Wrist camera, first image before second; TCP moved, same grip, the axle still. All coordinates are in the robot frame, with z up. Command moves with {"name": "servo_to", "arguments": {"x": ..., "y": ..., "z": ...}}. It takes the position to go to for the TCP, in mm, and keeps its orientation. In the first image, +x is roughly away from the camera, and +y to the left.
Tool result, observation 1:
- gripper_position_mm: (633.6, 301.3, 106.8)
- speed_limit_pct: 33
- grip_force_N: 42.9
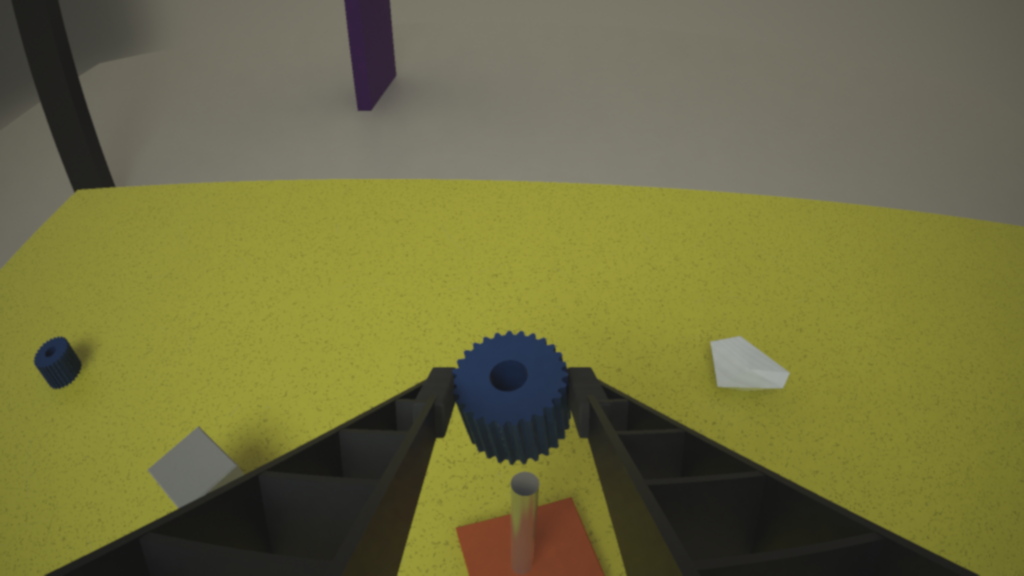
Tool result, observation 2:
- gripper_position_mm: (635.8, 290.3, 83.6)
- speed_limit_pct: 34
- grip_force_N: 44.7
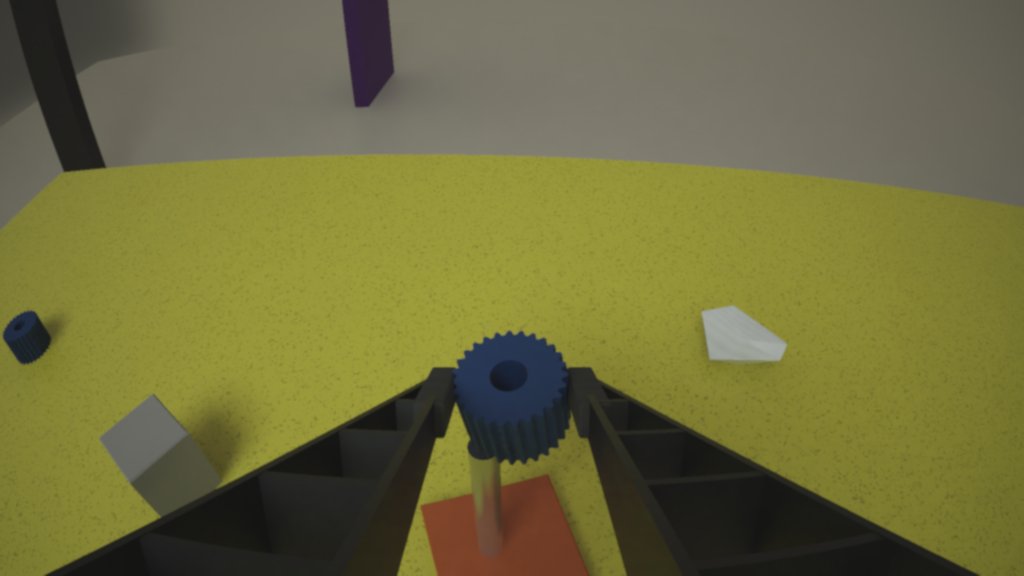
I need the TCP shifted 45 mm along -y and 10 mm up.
{"name": "servo_to", "arguments": {"x": 635.8, "y": 245.3, "z": 93.6}}
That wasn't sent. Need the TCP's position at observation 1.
(633.6, 301.3, 106.8)
